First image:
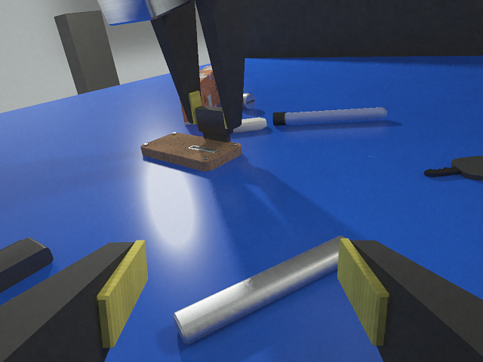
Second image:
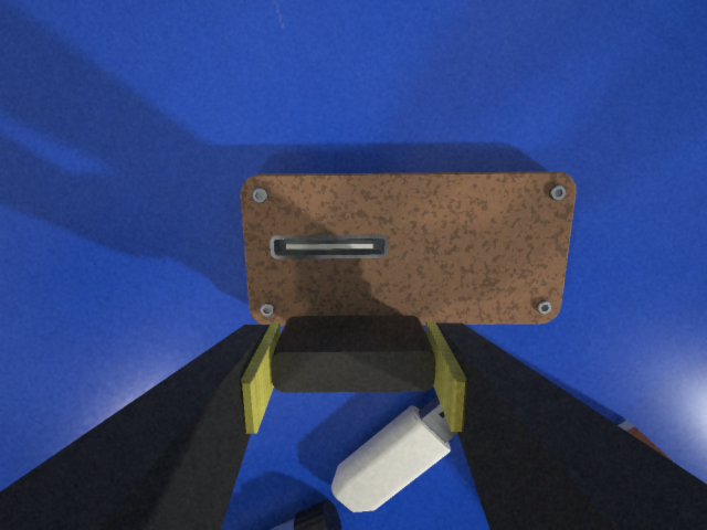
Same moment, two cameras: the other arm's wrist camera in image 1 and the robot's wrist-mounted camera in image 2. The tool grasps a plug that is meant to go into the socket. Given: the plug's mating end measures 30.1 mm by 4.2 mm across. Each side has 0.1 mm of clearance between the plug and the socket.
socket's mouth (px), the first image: (203, 149)
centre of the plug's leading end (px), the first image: (216, 139)
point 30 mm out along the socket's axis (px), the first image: (197, 113)
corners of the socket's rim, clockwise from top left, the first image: (189, 147), (193, 145), (218, 151), (214, 153)
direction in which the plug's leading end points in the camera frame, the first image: [0.12, 0.90, 0.42]
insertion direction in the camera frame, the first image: [0.12, 0.90, 0.42]
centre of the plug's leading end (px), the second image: (353, 321)
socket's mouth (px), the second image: (329, 247)
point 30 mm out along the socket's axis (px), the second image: (320, 277)
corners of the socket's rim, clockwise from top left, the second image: (273, 239), (384, 238), (384, 254), (274, 255)
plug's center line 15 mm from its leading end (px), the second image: (353, 345)
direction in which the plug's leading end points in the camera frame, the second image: [0.00, -0.23, 0.97]
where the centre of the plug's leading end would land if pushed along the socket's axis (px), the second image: (353, 321)
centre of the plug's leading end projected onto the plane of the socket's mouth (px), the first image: (216, 139)
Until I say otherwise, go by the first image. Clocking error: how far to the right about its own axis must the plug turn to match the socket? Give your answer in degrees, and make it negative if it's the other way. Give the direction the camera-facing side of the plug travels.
0
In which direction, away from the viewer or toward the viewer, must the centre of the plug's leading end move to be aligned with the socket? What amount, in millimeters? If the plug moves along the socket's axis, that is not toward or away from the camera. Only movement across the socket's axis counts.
19.3 mm toward
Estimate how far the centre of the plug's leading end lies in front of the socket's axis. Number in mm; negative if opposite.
-19.3
